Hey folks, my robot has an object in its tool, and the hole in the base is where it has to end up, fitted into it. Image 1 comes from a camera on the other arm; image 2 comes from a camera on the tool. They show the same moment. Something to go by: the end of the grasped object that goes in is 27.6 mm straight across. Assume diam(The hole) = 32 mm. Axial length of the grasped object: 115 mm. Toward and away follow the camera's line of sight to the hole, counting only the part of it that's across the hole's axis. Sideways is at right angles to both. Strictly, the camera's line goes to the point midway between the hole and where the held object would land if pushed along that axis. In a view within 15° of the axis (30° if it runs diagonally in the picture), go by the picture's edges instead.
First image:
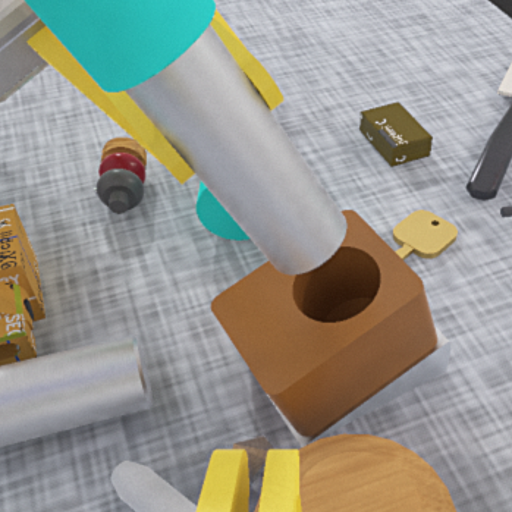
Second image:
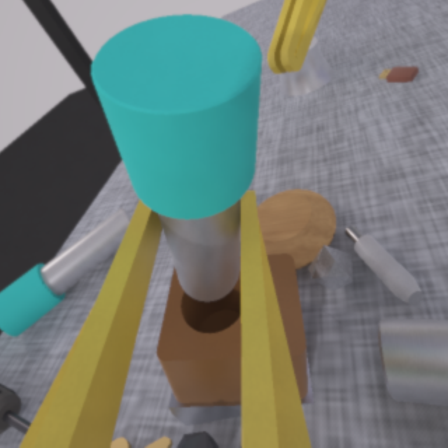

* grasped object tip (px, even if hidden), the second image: (209, 268)
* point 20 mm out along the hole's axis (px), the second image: (206, 272)
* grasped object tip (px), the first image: (310, 243)
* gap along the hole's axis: 23.9 mm
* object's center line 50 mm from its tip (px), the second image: (200, 210)
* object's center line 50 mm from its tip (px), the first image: (220, 126)
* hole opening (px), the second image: (213, 298)

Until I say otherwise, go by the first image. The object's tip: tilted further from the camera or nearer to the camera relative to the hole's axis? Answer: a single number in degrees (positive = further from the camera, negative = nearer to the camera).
-14

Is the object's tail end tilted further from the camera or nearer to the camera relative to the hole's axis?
further
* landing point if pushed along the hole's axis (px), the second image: (217, 301)
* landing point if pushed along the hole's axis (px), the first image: (329, 284)

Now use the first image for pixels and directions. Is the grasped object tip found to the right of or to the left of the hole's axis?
left
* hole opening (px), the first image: (336, 283)
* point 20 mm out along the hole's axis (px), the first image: (320, 249)

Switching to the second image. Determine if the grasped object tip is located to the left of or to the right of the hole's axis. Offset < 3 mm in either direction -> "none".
none

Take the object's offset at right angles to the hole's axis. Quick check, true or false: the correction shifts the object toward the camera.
False

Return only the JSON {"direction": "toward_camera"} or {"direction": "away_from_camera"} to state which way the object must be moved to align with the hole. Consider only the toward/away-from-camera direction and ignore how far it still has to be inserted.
{"direction": "away_from_camera"}

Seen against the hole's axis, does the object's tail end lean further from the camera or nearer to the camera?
nearer

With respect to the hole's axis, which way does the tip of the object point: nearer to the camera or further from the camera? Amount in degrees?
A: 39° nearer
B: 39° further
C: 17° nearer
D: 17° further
D
